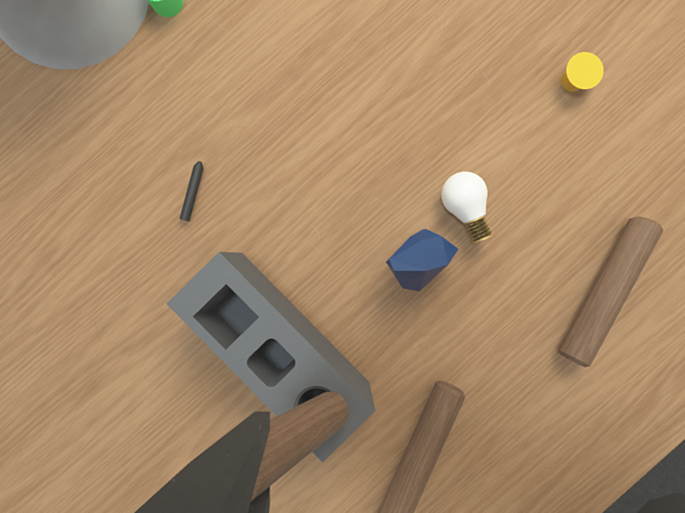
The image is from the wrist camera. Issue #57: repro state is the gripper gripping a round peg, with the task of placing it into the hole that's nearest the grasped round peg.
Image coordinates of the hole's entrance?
[316, 408]
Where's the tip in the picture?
[332, 410]
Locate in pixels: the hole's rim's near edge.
[318, 389]
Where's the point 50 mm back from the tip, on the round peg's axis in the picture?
[293, 435]
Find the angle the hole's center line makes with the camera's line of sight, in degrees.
19°
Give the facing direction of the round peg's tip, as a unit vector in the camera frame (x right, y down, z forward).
[0.30, 0.12, 0.95]
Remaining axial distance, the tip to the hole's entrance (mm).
2.7 mm
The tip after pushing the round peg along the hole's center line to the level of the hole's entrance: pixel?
[332, 408]
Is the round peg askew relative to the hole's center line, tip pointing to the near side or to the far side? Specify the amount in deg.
far side, 5°
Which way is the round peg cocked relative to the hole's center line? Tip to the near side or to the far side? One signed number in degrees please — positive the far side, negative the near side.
5
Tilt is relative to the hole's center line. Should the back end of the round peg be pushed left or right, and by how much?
Right, 18°
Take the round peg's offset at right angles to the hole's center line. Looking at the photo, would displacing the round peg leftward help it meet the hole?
Yes
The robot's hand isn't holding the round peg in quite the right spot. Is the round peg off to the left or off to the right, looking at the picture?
It's off to the right.
